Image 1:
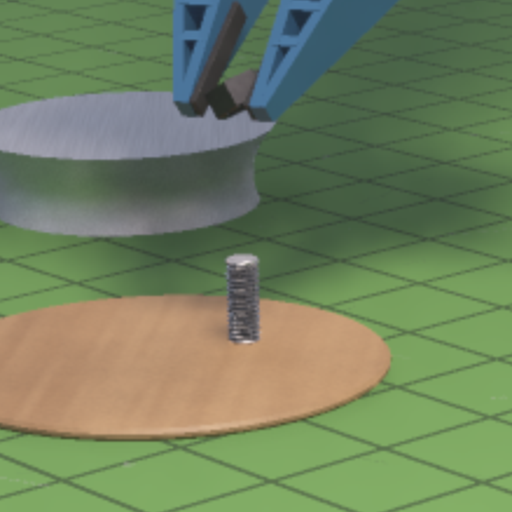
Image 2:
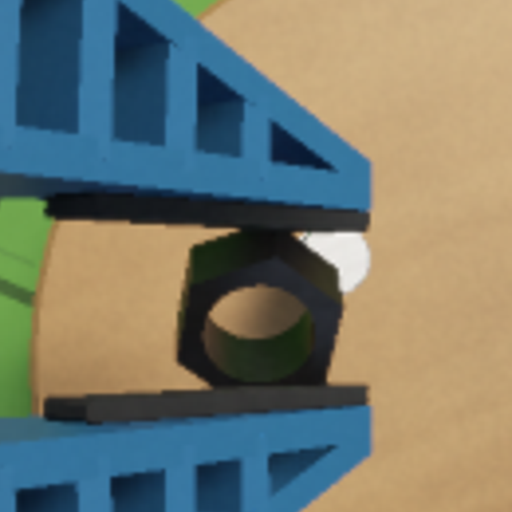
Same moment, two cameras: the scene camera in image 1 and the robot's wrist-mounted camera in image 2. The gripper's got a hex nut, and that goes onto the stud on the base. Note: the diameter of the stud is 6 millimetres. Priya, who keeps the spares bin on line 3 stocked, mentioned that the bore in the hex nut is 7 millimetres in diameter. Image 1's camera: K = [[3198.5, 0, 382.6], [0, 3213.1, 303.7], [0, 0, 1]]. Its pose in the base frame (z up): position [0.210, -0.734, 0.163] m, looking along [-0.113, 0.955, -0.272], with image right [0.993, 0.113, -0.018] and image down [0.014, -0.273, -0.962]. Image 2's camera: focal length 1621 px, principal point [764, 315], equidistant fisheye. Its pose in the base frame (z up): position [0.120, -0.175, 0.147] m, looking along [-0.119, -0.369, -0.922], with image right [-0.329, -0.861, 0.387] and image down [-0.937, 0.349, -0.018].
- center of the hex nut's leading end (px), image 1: [244, 107]
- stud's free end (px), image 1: [242, 258]
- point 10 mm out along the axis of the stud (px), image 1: [240, 203]
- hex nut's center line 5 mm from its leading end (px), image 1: [230, 82]
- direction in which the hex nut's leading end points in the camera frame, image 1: [0.48, 0.88, -0.04]
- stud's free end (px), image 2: [335, 258]
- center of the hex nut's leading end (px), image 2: [256, 292]
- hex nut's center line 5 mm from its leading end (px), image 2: [259, 334]
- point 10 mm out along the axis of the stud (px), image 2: [353, 251]
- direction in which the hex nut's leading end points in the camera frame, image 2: [-0.30, -0.52, 0.80]
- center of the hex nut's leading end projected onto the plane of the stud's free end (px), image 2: [229, 302]
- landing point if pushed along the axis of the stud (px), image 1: [248, 245]

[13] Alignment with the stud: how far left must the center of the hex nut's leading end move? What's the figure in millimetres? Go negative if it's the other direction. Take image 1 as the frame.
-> 1.2

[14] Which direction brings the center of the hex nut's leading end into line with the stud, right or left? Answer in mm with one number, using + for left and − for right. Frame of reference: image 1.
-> 1.2

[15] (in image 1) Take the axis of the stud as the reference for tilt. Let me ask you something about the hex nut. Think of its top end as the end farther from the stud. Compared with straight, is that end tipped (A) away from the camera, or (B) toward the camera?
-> A

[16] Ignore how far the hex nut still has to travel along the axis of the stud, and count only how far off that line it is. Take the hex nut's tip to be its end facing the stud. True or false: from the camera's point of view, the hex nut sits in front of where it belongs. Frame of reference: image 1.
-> False

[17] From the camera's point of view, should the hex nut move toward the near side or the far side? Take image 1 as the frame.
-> Toward the near side.

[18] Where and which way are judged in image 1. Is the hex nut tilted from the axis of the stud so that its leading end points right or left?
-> right

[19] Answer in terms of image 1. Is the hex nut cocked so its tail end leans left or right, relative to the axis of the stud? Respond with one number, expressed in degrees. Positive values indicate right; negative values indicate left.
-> -27
